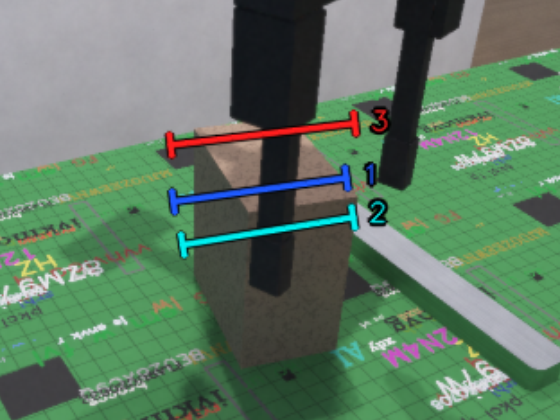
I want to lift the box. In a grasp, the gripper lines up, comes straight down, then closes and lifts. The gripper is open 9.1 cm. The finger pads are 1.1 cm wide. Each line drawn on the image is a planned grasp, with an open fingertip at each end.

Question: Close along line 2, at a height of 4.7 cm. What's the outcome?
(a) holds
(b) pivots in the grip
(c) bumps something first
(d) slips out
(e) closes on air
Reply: a
